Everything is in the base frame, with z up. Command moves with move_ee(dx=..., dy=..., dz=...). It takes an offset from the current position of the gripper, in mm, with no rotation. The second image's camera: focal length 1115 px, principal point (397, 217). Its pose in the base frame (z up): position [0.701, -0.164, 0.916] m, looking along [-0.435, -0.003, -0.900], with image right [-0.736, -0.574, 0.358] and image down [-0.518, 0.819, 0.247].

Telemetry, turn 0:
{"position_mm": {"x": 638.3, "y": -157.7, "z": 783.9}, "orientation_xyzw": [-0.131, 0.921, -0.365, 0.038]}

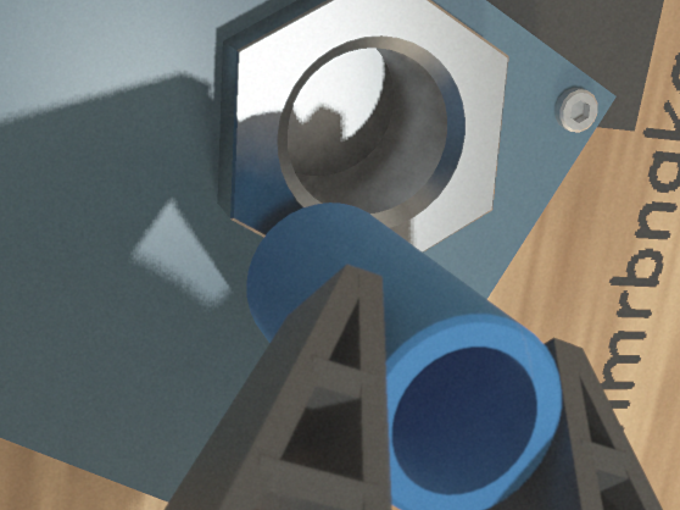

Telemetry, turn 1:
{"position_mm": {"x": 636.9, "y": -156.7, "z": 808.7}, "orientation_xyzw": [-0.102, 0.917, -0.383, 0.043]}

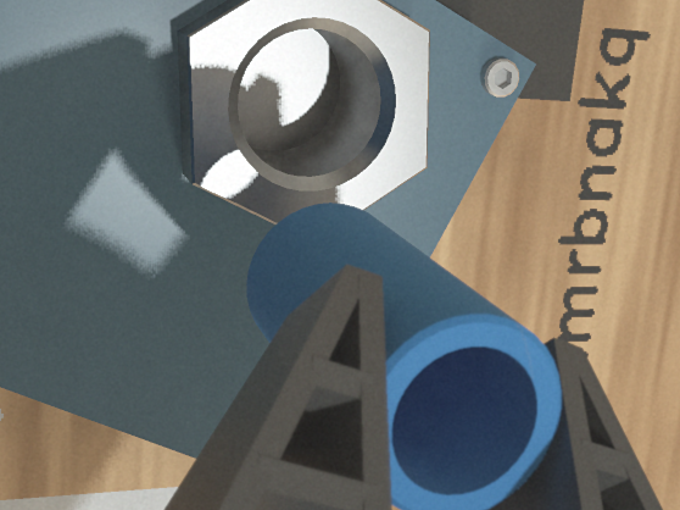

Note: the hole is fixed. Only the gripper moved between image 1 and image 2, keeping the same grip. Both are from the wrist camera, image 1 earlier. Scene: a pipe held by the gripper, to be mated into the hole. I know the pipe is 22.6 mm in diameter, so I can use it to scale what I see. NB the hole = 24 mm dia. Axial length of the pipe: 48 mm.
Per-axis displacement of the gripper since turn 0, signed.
{"x": -1.4, "y": 1.0, "z": 24.8}

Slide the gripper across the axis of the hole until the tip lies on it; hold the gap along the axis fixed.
move_ee(dx=6.6, dy=-20.1, dz=0.0)

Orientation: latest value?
[-0.102, 0.917, -0.383, 0.043]
